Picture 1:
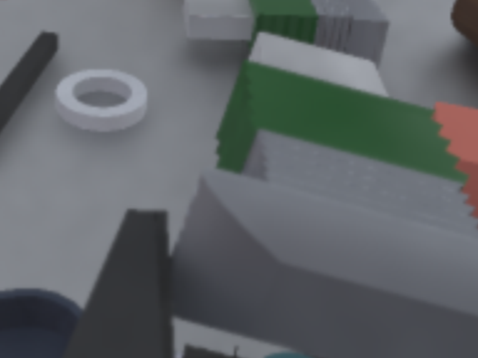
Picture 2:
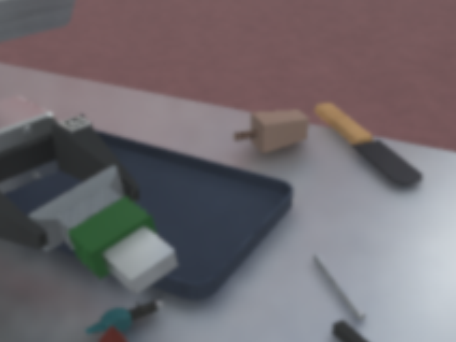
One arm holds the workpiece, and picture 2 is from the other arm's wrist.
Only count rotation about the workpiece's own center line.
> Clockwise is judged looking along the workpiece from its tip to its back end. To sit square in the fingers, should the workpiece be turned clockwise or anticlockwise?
clockwise
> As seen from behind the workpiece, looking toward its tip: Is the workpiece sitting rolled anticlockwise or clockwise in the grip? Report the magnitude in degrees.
clockwise, 11°
